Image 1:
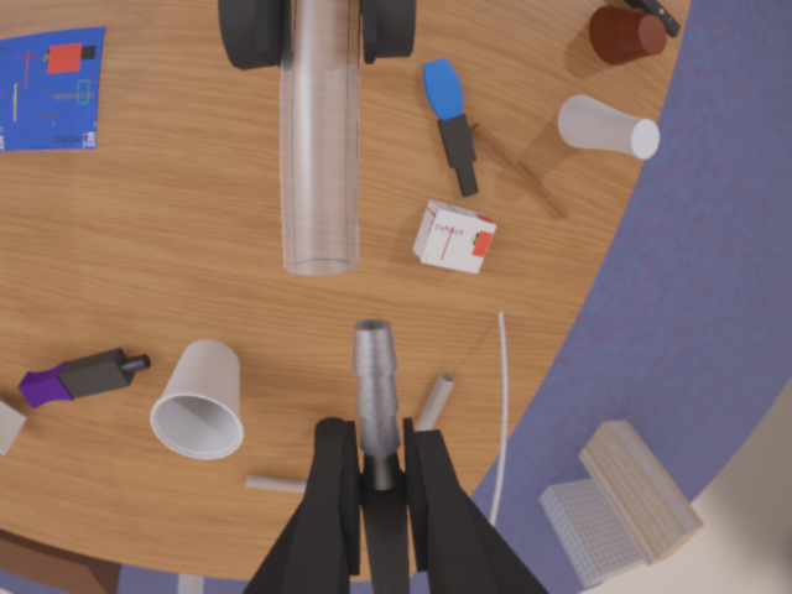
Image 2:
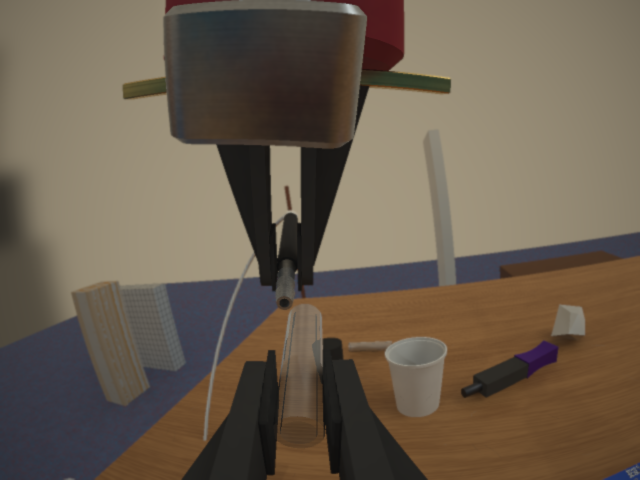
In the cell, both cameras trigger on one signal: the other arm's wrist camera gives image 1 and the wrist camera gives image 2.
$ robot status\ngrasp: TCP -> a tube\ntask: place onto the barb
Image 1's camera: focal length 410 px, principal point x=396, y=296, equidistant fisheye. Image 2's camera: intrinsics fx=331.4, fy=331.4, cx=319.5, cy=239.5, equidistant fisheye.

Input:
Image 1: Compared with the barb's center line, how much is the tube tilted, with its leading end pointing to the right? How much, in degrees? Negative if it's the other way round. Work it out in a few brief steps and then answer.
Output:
Leading end at x=321, y=266
30 mm back along its center line: x=321, y=41
If it were straight, that would be at x=310, y=45
The difference has a component of 10.9 px to the right
At about 7.74 px/mm, that's 10.9 / 7.74 = 1.4 mm
Its rear end leans asin(1.4 / 30) = 3° that way, so its leading end points to the left
Final answer: -3

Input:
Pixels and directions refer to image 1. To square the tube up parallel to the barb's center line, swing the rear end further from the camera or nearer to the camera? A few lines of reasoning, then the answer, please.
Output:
If it were straight, the tube would be seen about 78° from end-on
It's seen about 75° from end-on
Its rear end leans 78 - 75 = 3° nearer to the camera, so its leading end points further from the camera
Final answer: Further
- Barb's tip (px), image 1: x=372, y=324
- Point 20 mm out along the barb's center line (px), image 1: x=364, y=178
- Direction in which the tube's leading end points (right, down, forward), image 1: [-0.02, 0.94, 0.33]
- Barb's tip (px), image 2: x=284, y=303
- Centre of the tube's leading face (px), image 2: x=305, y=317
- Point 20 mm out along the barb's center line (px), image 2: x=282, y=340
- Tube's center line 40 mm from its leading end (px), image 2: x=299, y=418
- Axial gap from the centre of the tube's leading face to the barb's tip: 8.6 mm
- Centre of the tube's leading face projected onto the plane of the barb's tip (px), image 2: x=304, y=303
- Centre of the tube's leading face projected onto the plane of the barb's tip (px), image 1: x=326, y=326

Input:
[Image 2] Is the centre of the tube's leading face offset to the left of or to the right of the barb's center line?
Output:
Right

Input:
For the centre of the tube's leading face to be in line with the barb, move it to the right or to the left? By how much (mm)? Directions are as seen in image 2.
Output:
Left, 6.4 mm
